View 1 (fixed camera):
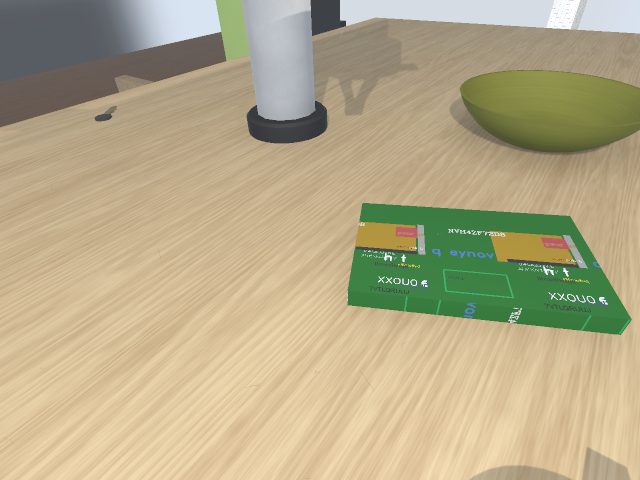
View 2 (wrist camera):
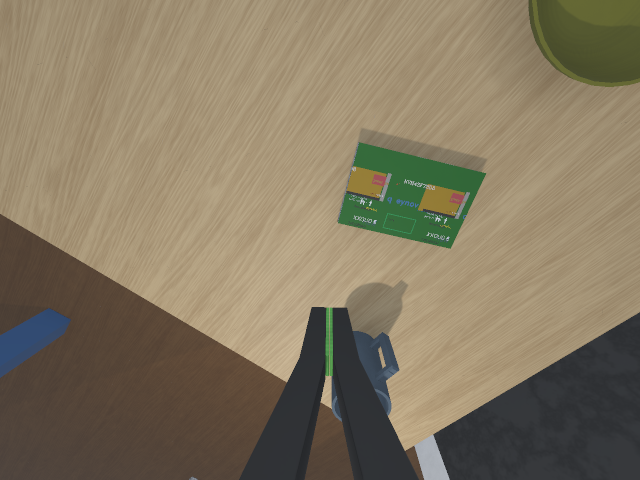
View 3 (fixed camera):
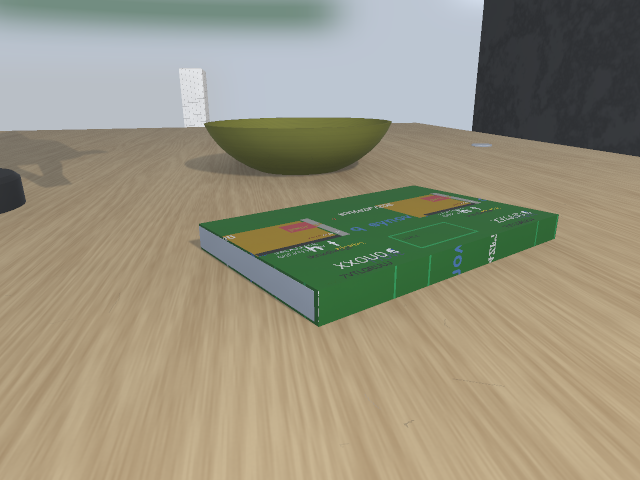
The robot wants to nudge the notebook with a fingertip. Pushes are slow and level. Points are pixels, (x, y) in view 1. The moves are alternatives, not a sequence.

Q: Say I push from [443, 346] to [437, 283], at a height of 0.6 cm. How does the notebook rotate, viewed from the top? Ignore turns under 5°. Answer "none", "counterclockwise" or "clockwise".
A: clockwise

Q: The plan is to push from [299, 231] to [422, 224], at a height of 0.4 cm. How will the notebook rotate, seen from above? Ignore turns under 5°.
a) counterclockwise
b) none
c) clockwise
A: c

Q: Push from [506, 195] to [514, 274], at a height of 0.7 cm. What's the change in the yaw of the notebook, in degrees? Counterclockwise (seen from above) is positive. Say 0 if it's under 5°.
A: -29

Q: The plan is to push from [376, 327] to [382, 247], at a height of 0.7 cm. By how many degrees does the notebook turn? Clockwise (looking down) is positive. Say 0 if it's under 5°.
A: 27

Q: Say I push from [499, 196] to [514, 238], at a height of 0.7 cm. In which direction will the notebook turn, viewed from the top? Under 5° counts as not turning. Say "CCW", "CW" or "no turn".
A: CW

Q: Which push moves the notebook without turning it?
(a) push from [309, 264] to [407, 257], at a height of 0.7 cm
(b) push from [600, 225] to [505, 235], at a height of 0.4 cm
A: (a)
